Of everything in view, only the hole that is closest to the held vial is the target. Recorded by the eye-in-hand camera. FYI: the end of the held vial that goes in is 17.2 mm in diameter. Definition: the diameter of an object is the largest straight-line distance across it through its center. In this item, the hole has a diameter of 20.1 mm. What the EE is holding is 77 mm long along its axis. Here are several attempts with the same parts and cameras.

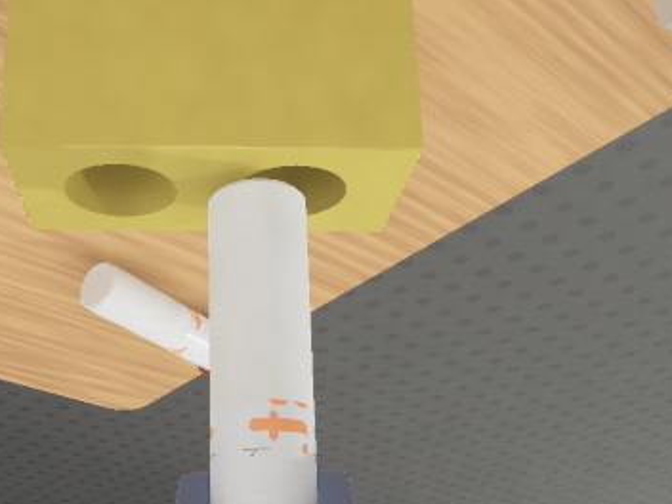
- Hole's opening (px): [290, 193]
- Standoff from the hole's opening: 0.2 cm

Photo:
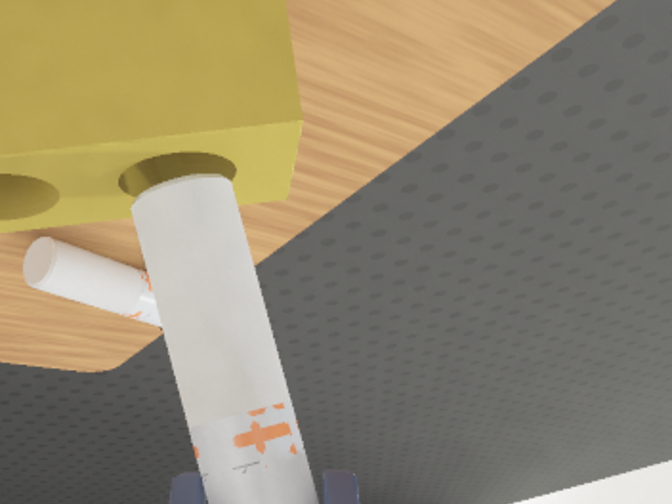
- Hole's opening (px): [177, 178]
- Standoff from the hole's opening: 0.3 cm

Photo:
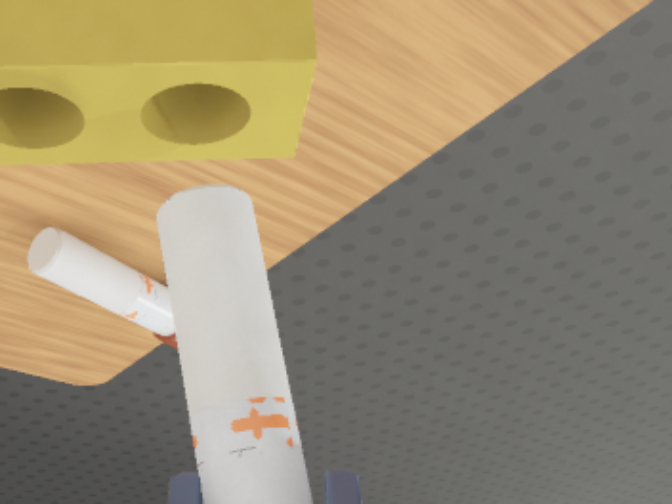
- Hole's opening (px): [195, 115]
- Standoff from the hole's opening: 1.7 cm
